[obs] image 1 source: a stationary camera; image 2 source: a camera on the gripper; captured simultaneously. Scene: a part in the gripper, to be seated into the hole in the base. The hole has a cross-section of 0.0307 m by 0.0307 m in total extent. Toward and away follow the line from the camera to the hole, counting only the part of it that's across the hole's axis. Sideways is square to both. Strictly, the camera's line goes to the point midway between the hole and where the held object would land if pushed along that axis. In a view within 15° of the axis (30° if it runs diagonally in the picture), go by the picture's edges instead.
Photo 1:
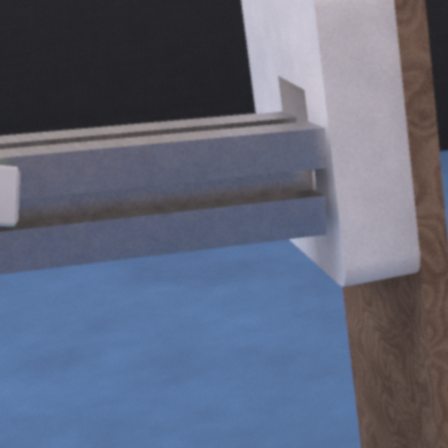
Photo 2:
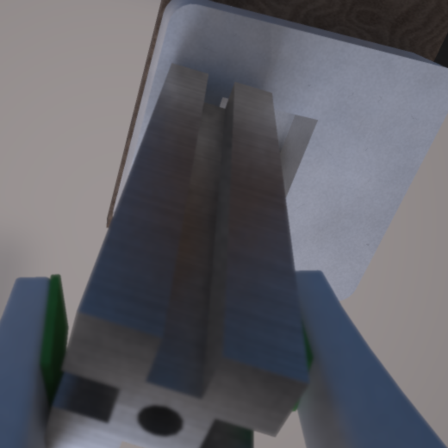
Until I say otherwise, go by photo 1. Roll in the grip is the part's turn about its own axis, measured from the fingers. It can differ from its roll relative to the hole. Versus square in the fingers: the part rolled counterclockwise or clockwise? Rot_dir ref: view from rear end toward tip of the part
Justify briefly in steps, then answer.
Across its tip, its midline runs from (302, 119) to (304, 223)
Square in the fingers, that would run from (296, 119) to (309, 224)
So it's rolled about 16° clockwise
Answer: Clockwise
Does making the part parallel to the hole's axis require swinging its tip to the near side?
Yes
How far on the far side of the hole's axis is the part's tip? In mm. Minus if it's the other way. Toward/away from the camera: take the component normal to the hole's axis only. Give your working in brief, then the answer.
Photo 1: tip at (303, 171), hole at (297, 134)
Photo 2: tip at (205, 124), hole at (253, 154)
Let g be the gap along the axis, d the offset away from photo 1's camera, and s the offset downward in photo 1
s ≈ 11.0 mm
In photo 1 it looks 0.1 mm out along the axis: 0.97 g + 0.23 d = 0.1
In photo 2 it looks -8.1 mm across the axis (right is positive): 0.84 d + 0.54 s = -8.1
Solving: g = 4.1 mm, d = -16.7 mm
Answer: -16.7
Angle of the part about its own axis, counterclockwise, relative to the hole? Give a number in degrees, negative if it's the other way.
-1
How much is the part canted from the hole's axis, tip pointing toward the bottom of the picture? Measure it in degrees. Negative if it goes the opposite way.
+4
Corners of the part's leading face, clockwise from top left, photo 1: (281, 111), (324, 127), (326, 234), (283, 212)
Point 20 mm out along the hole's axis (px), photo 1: (231, 145)
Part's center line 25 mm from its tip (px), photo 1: (220, 180)
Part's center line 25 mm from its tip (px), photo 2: (200, 160)
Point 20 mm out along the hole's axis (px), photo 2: (267, 180)
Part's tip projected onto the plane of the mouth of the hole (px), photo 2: (203, 120)
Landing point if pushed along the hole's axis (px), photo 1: (317, 169)
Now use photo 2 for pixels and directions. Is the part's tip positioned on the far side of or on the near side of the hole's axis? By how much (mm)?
17.8 mm to the near side
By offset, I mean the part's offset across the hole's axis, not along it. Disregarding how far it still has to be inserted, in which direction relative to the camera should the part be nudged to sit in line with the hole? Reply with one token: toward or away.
away
